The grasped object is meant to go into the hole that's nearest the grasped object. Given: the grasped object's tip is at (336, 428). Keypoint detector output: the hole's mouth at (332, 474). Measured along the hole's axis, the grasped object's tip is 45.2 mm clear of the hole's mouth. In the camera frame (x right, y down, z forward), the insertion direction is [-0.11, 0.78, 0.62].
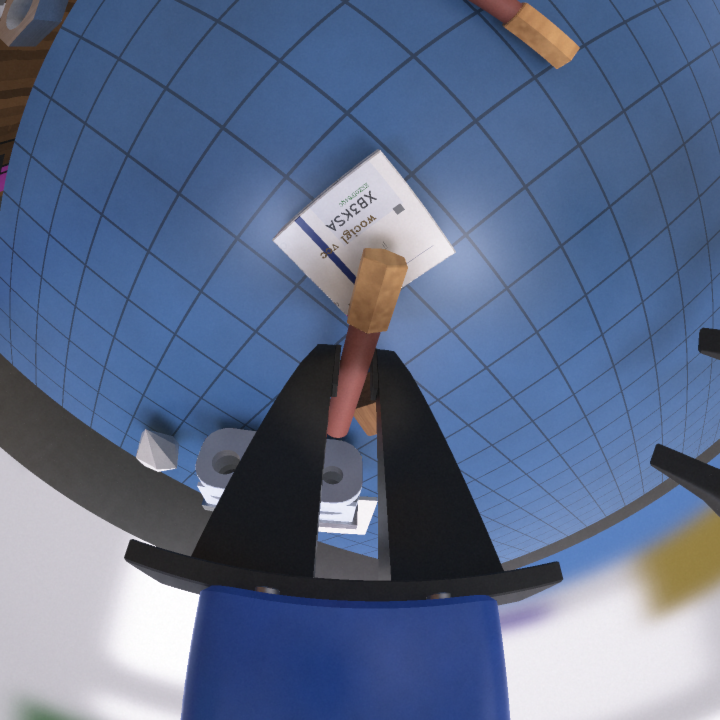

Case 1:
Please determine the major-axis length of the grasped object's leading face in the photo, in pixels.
22
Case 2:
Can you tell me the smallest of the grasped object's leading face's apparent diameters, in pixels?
16
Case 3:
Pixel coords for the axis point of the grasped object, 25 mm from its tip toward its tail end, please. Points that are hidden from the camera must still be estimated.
(345, 394)
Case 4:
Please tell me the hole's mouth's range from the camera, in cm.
20.0 cm
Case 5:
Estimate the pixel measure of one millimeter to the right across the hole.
1.7
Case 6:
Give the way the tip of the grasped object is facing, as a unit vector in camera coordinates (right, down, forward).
[-0.23, 0.76, 0.61]
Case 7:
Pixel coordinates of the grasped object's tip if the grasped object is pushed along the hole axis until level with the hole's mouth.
(331, 475)
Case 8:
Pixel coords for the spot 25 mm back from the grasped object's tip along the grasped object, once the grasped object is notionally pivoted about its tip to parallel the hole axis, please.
(339, 393)
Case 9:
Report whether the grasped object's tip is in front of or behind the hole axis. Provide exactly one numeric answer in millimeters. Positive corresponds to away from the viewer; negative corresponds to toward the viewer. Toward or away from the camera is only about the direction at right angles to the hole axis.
-0.3
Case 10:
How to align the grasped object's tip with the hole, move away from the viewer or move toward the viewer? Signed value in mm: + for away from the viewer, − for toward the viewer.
0.3
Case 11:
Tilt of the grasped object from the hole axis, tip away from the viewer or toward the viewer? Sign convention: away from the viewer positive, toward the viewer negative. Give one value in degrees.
0
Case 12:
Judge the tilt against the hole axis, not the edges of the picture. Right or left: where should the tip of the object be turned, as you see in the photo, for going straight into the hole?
right
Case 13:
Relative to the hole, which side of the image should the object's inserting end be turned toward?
Right
